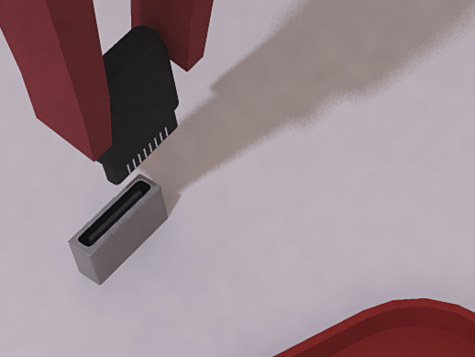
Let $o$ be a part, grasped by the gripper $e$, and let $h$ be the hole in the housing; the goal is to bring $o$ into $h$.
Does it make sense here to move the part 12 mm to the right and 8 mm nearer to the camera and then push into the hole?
Not yet. That move goes the wrong way. Move the part 12 mm to the left and 8 mm nearer to the camera. Then slide it straight in.
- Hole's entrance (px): (115, 212)
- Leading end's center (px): (143, 152)
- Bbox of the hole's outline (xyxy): [78, 180, 150, 246]
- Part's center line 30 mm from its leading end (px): (120, 70)
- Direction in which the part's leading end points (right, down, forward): [0.10, 0.50, 0.86]
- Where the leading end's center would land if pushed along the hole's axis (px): (149, 180)
